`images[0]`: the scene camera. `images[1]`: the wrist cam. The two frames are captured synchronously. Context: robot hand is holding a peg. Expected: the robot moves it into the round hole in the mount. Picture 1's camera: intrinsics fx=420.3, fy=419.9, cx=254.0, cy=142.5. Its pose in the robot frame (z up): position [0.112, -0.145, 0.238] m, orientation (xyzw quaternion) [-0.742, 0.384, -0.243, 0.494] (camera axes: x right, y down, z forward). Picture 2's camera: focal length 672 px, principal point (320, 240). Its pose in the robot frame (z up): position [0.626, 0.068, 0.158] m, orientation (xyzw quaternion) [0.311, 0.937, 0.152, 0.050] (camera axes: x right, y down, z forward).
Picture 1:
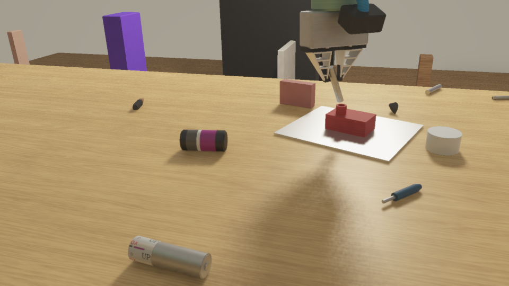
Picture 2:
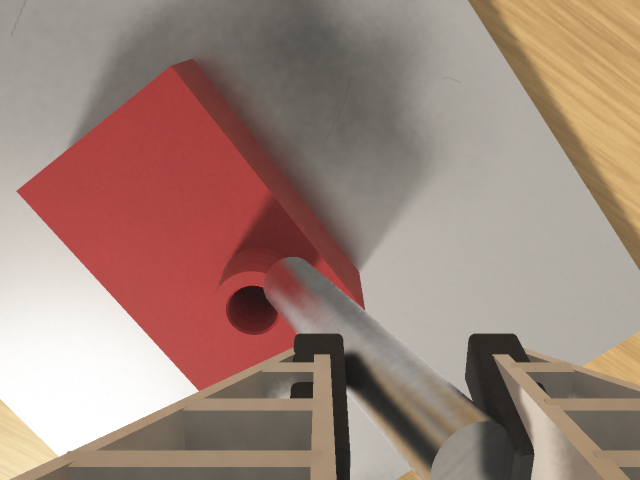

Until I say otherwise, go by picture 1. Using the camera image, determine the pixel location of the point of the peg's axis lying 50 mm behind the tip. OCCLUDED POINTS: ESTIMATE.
(331, 70)

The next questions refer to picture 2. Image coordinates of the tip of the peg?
(290, 283)

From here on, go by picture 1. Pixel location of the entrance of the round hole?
(341, 105)

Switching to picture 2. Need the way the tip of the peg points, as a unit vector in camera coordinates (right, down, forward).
[-0.36, -0.26, 0.89]

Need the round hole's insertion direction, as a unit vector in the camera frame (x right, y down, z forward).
[0.00, -0.32, 0.95]

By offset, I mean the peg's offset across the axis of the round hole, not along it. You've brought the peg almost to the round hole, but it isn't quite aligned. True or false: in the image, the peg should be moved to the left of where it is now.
True

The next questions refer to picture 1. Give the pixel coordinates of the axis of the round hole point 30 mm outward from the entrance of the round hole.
(342, 85)

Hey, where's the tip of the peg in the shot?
(340, 100)

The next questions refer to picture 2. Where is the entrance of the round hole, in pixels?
(253, 309)

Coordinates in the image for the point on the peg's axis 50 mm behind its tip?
(444, 436)

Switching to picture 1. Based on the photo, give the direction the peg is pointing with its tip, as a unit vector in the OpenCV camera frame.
[0.36, 0.80, 0.49]

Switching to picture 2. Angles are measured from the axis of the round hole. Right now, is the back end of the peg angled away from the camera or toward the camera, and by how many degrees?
Toward the camera, 6 degrees

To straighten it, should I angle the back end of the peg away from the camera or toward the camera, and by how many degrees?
Away from the camera, 6 degrees

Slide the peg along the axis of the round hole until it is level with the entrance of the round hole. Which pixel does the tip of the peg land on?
(292, 262)

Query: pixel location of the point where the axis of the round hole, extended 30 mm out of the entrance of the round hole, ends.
(234, 393)

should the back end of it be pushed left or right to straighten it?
left

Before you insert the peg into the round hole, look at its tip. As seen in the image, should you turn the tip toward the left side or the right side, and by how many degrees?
The right side, 21 degrees

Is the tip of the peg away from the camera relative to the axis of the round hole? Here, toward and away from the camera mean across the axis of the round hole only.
no

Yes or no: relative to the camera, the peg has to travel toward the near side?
No

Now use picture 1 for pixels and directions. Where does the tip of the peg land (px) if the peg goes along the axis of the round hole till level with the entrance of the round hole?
(340, 107)
